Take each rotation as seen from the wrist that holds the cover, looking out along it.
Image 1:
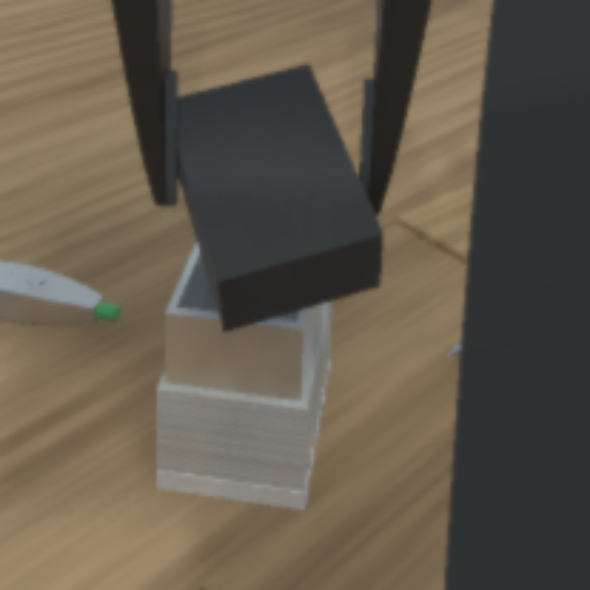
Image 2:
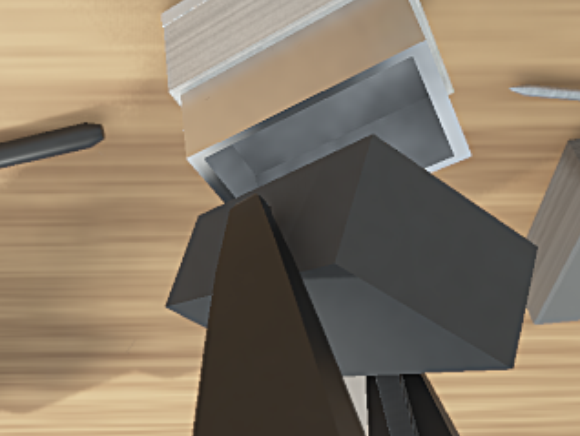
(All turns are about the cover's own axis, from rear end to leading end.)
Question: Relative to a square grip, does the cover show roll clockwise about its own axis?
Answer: no
